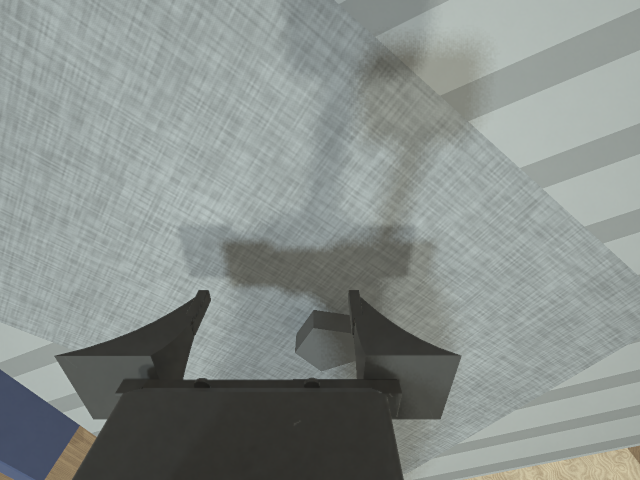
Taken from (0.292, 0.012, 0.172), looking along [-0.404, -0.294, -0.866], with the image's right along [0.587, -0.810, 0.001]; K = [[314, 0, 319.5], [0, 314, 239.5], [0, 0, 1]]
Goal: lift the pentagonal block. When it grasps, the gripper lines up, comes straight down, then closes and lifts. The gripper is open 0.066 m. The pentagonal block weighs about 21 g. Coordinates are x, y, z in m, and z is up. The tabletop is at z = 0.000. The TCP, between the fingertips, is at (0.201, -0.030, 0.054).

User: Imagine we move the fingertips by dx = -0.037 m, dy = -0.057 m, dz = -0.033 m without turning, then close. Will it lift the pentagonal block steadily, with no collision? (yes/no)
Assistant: no

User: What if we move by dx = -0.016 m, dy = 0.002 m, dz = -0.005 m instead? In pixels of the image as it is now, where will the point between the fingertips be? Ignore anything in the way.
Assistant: (260, 306)

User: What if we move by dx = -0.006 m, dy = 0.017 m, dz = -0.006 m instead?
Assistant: (244, 278)

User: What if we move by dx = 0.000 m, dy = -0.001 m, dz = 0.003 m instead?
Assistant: (280, 300)

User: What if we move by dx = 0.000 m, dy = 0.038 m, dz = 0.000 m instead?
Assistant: (206, 255)
